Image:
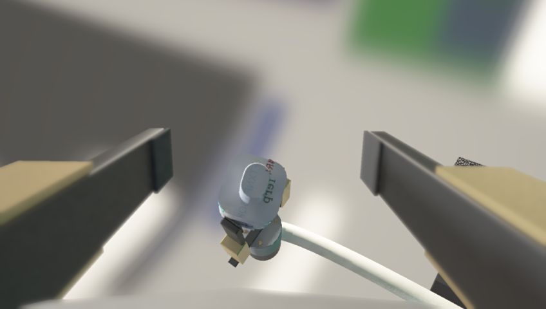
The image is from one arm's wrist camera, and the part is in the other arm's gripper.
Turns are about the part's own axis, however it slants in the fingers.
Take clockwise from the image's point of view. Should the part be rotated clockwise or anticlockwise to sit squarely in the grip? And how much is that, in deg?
clockwise, 19.7 deg

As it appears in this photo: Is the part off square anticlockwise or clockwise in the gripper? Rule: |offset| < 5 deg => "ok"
anticlockwise

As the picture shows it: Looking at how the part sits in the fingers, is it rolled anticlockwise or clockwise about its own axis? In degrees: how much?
anticlockwise, 19.7 deg
